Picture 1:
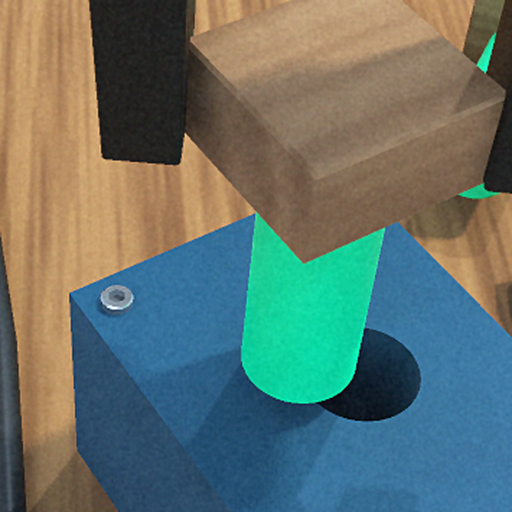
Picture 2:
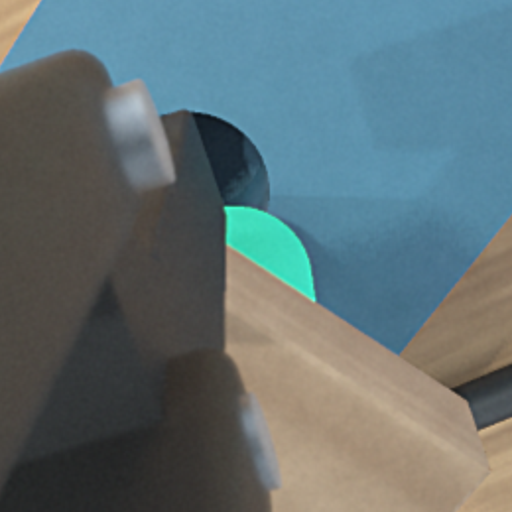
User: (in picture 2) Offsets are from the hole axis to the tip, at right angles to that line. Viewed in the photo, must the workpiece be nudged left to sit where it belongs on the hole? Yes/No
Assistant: Yes

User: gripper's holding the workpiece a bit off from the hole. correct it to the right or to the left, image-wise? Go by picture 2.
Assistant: to the left

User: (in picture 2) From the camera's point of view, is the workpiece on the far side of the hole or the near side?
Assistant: The far side

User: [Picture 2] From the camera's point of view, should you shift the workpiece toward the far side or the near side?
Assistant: The near side
